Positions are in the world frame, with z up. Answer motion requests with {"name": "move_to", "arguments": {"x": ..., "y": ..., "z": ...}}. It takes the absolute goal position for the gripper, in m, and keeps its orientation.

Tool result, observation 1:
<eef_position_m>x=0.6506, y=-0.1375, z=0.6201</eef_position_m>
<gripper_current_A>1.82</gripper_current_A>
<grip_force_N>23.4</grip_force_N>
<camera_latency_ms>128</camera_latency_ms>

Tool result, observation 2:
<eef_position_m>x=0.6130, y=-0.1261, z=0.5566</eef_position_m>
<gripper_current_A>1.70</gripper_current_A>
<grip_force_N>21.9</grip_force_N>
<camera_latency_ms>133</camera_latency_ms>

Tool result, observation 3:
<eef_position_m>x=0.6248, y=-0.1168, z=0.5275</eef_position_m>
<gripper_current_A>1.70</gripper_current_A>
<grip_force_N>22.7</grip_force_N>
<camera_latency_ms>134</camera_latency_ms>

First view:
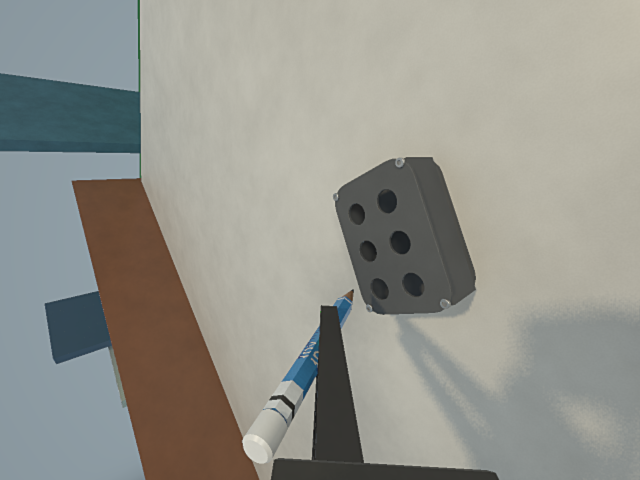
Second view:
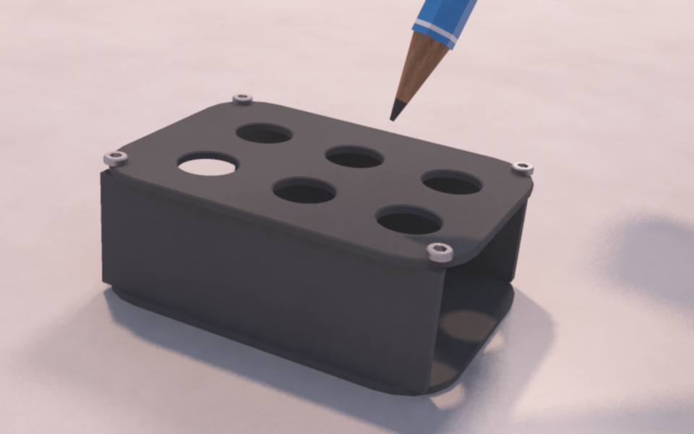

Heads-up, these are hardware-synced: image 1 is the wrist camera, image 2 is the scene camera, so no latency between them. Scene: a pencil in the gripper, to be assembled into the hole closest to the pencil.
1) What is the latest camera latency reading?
134 ms
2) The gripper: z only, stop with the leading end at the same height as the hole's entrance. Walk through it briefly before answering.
Now at x=0.6248, y=-0.1168, z=0.5275
Move by x=0.0000, y=0.0000, z=-0.0223
x: 0.6248 + 0.0000 = 0.6248
y: -0.1168 + 0.0000 = -0.1168
z: 0.5275 - 0.0223 = 0.5052
Answer: {"name": "move_to", "arguments": {"x": 0.6248, "y": -0.1168, "z": 0.5052}}
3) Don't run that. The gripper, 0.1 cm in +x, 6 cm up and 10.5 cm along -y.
{"name": "move_to", "arguments": {"x": 0.6258, "y": -0.2218, "z": 0.5875}}
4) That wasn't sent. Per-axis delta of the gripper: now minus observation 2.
x=0.0118, y=0.0093, z=-0.0291
